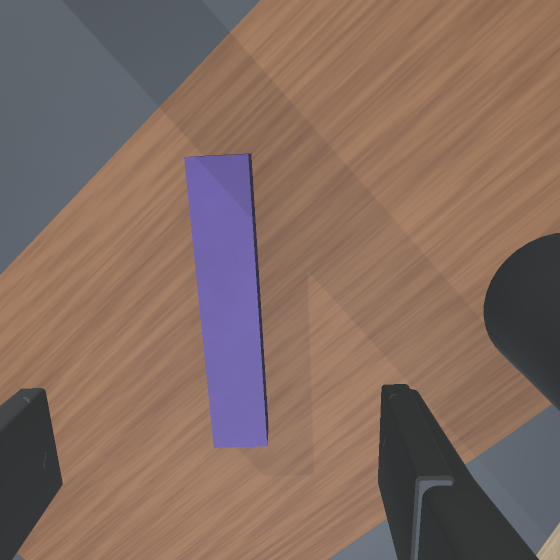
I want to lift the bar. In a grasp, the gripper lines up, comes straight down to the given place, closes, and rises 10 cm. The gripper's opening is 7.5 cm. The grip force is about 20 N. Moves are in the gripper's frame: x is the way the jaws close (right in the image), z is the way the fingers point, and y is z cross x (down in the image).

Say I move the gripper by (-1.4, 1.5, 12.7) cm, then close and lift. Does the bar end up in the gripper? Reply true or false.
true

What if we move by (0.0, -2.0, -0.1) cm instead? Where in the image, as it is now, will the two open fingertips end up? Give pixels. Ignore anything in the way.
(40, 362) and (382, 357)

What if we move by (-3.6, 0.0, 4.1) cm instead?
(8, 361) and (241, 358)
